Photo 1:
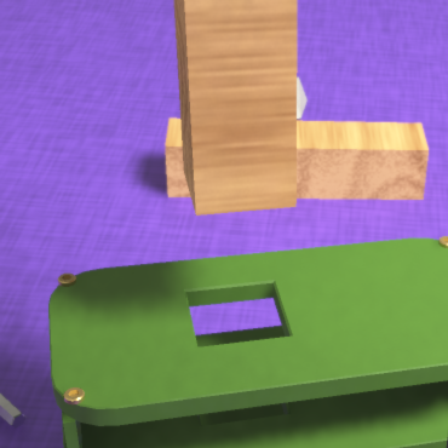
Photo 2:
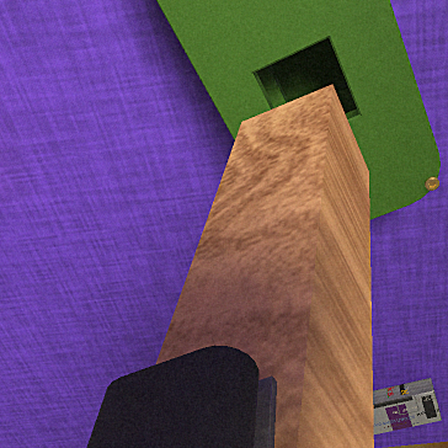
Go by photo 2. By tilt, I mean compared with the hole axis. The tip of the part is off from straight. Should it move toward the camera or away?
away

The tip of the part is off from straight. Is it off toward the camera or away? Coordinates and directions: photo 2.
toward

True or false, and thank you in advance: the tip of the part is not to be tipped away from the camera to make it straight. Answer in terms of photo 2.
False

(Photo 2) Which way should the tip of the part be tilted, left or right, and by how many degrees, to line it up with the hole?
Left, 4 degrees

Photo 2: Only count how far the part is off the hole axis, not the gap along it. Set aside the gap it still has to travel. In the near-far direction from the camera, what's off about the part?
It's too near the camera.

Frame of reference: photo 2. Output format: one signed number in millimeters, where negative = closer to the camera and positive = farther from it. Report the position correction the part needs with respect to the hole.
1
